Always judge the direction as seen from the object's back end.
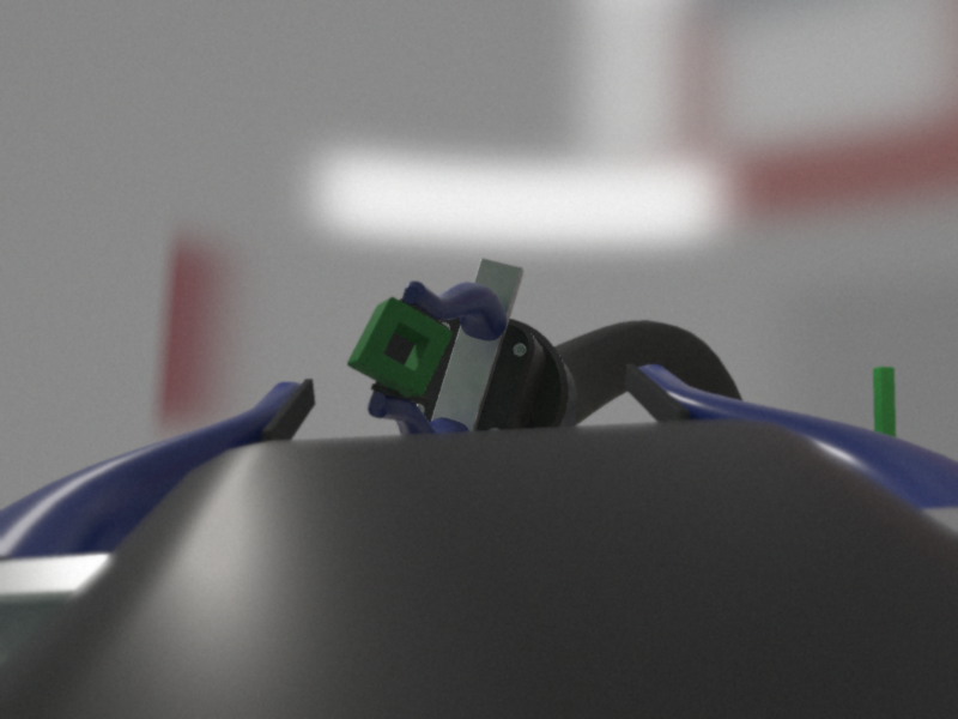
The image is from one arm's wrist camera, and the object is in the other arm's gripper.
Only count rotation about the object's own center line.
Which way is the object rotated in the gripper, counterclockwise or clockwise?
Counterclockwise
